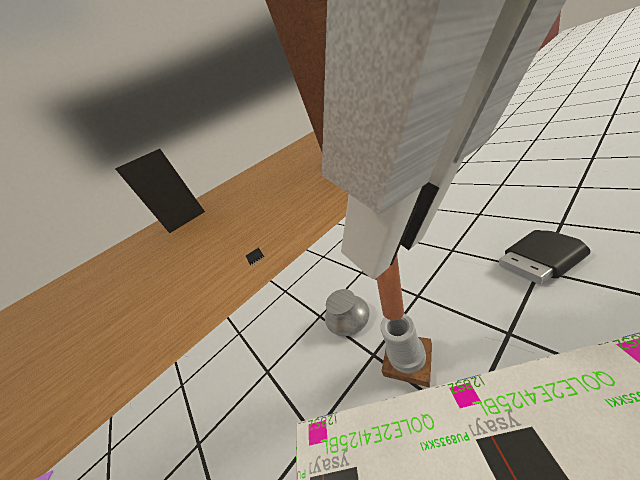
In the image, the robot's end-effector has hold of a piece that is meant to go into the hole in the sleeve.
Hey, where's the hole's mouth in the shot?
[396, 325]

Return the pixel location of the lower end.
[393, 311]

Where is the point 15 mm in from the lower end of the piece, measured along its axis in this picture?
[390, 291]

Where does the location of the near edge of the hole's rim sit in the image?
[399, 334]

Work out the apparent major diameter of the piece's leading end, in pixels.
22

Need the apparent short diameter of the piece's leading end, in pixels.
16

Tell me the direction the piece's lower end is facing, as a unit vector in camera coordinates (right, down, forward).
[0.25, 0.85, 0.47]

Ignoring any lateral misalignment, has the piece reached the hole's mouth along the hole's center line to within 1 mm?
No

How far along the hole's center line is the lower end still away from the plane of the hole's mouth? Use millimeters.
13 mm

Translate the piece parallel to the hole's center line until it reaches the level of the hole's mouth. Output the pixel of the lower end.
[398, 326]

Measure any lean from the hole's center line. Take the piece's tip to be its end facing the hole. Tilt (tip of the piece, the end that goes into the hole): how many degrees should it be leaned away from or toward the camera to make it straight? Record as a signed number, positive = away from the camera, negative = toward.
3°

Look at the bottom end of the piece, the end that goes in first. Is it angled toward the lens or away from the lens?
toward

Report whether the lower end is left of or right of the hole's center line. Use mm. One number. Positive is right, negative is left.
1
